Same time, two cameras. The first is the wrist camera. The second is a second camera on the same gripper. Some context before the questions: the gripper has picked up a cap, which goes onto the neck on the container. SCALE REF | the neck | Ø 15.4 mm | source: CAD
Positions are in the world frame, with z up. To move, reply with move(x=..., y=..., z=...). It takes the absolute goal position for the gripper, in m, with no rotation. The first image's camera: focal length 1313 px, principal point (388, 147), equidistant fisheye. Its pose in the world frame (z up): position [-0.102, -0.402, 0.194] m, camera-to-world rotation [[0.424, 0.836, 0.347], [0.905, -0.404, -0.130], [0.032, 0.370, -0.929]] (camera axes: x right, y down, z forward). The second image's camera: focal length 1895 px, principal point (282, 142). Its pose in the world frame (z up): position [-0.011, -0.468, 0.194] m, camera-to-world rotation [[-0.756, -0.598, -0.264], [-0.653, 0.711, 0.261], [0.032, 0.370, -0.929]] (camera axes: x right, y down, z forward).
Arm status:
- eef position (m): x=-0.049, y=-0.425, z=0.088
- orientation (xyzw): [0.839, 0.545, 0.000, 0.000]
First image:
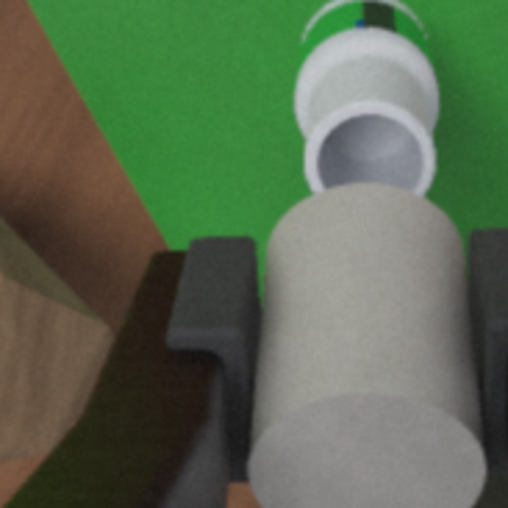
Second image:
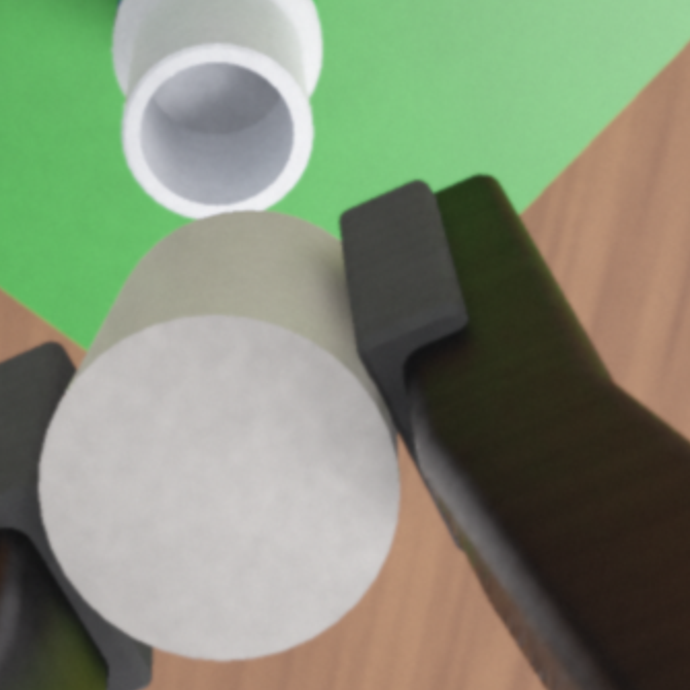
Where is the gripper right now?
x=-0.049, y=-0.425, z=0.088
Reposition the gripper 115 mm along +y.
move(x=-0.049, y=-0.310, z=0.088)
